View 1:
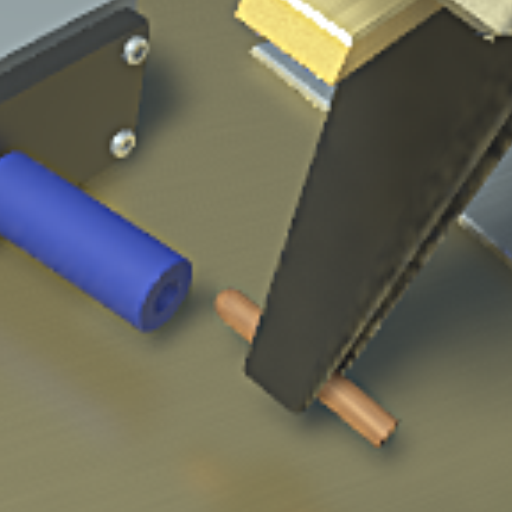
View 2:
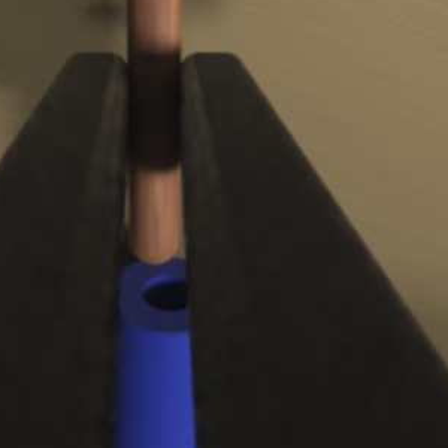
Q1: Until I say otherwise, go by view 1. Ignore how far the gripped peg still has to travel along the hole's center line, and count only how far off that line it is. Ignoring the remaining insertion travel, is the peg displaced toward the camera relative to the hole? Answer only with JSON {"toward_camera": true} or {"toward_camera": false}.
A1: {"toward_camera": true}
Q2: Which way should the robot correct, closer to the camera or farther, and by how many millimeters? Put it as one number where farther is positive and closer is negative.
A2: +2.3 mm
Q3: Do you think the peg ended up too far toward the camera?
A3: Yes
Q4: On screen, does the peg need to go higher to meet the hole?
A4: No
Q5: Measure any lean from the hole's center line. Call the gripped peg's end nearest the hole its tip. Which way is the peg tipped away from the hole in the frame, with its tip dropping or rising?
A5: rising
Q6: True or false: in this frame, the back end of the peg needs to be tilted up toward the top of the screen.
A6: True
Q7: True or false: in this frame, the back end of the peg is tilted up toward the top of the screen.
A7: False
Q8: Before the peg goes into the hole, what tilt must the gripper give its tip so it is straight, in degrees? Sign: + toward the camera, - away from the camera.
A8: -9°
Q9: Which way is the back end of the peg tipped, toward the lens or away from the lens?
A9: Away from the lens
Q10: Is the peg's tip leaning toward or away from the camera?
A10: It's leaning toward the camera.
